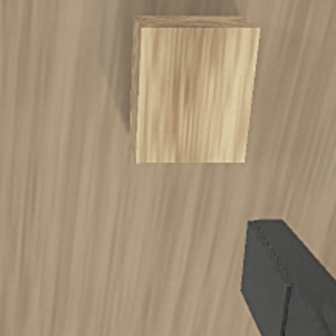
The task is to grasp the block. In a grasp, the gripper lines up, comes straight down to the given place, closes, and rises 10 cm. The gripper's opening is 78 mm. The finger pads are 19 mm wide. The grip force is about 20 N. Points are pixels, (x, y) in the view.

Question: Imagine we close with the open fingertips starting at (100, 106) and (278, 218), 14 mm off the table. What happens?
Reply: It slips out as the fingers close.
